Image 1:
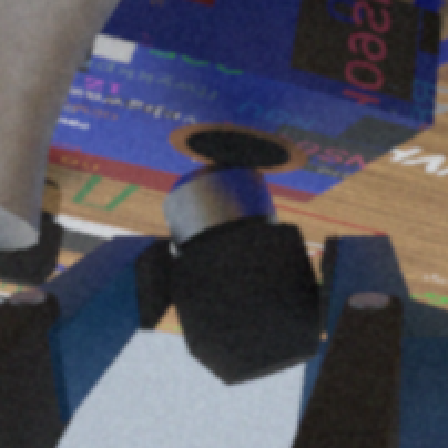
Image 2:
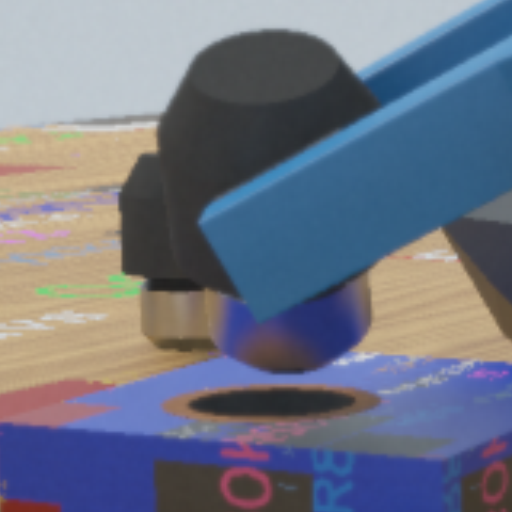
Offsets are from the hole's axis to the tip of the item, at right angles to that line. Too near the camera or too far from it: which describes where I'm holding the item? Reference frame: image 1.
Too near the camera.
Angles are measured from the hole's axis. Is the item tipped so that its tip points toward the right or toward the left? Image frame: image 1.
Its tip points toward the left.
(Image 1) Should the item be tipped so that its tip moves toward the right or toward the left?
Its tip should move toward the right.
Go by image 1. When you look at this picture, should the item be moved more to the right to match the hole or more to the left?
right
